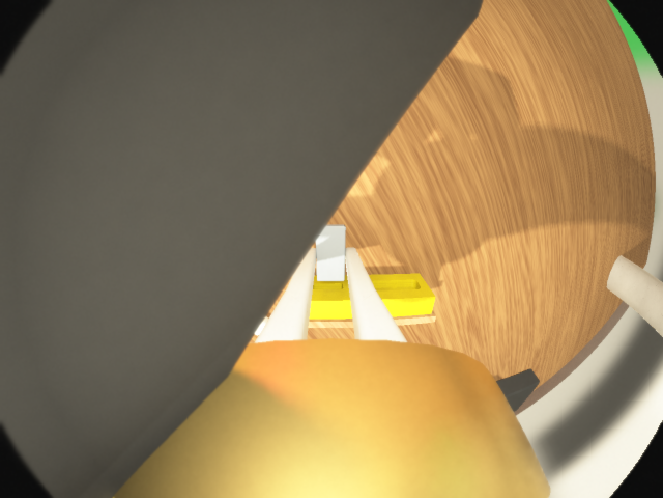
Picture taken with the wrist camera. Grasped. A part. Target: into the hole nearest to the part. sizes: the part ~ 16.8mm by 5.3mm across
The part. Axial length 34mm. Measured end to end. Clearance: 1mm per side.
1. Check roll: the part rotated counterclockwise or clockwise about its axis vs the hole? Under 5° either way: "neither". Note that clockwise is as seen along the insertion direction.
neither
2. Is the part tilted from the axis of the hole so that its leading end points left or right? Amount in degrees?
0°
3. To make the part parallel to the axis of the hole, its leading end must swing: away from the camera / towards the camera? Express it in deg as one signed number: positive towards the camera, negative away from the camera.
0
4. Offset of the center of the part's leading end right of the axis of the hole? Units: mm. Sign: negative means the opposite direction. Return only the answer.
2.0
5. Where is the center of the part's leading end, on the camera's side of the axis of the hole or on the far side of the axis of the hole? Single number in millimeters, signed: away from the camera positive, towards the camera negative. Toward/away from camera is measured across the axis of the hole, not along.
3.7
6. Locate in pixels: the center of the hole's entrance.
(327, 286)
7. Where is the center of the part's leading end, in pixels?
(330, 279)
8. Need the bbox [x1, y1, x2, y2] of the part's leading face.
[318, 278, 343, 281]
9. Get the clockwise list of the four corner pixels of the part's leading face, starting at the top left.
(318, 278), (342, 278), (343, 281), (318, 281)
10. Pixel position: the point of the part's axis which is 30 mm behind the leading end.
(330, 232)
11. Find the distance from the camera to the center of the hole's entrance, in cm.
14.1 cm
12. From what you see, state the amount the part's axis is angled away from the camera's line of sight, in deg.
61°
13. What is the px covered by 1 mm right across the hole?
1.7
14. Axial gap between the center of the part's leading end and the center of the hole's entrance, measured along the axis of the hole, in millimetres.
2.6 mm
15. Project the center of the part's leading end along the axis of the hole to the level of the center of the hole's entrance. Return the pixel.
(330, 283)
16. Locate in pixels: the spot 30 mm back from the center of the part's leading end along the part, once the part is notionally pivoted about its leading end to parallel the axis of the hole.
(330, 232)
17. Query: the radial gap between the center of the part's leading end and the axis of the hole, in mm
4.2 mm
